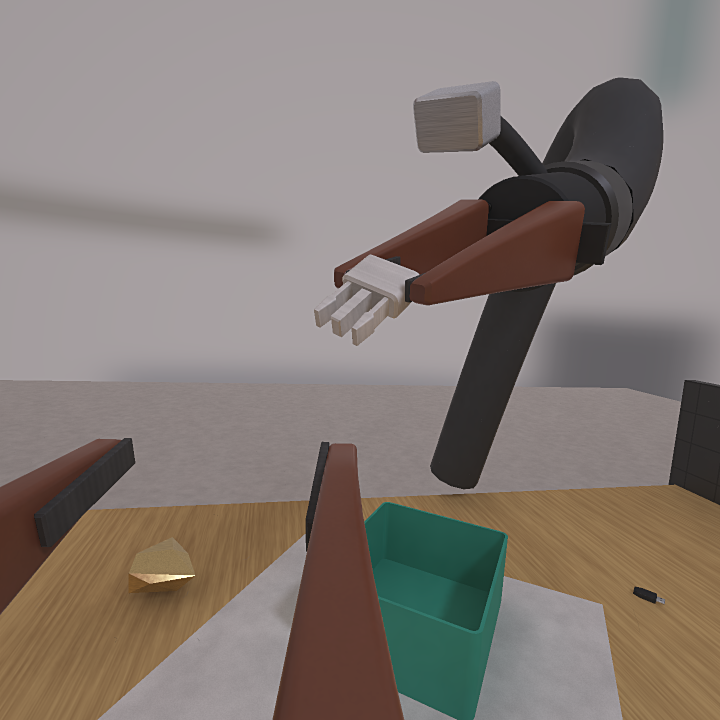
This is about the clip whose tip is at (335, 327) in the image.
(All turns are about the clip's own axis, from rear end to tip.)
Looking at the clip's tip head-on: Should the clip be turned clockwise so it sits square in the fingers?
no

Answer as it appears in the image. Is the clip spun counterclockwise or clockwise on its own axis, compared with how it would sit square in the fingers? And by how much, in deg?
clockwise, 14°
